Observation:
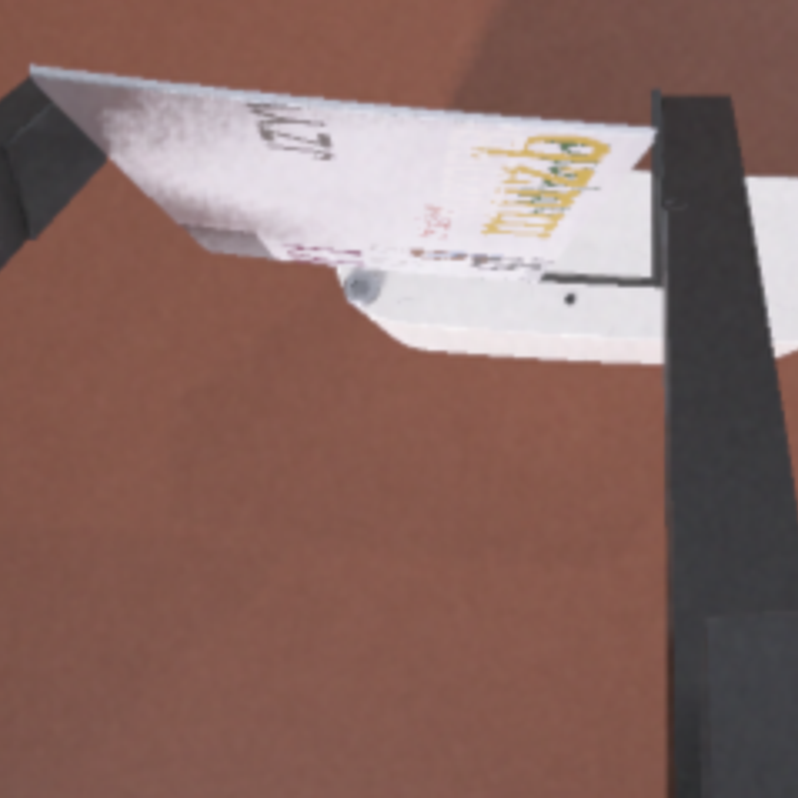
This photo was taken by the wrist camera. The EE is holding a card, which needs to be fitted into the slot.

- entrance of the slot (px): [571, 278]
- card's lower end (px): [371, 266]
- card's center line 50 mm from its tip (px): [355, 199]
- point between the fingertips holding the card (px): [354, 130]
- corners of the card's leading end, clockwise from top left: [217, 246], [528, 275], [528, 281], [216, 252]
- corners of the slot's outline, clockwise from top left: [415, 261], [727, 279], [727, 290], [413, 272]
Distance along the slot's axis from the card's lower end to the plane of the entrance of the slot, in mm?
Can't tell exactly when looking along the axis: about 4 to 23 mm. A look from the side would settle it.
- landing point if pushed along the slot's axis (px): [381, 278]
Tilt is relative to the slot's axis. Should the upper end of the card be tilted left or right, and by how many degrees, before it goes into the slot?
Left, 6 degrees
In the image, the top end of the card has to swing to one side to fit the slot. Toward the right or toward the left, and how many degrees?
Toward the left, 6°
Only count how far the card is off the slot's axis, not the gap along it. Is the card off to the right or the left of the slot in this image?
The left
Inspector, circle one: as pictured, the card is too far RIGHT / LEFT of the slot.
Left
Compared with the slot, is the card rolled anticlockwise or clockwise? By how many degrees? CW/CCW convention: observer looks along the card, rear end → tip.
anticlockwise, 1°
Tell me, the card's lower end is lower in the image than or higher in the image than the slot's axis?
lower
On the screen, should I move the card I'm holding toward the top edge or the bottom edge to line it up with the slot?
top
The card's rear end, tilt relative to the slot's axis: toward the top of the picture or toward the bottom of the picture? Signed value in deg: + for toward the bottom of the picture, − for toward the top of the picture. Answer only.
1
